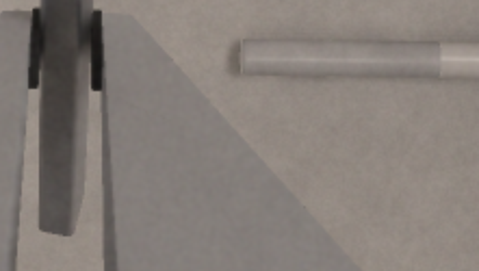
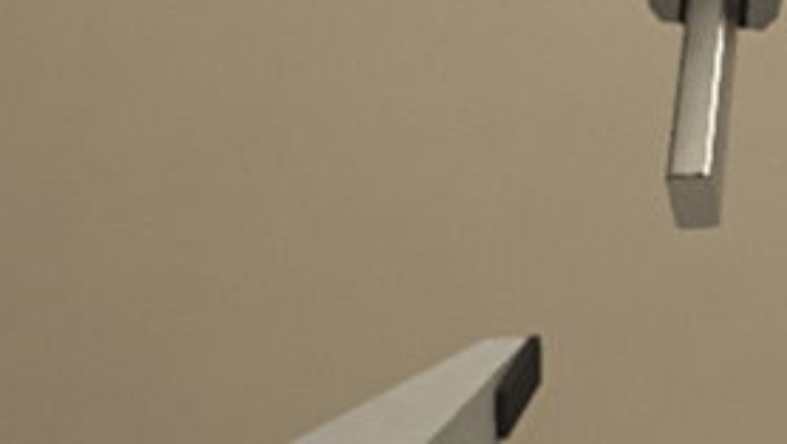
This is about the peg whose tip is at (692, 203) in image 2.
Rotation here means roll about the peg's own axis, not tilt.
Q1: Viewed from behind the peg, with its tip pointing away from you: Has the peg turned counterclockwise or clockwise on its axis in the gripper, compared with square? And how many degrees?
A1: clockwise, 10.9°

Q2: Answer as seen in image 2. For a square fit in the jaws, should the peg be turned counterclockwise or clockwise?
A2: clockwise
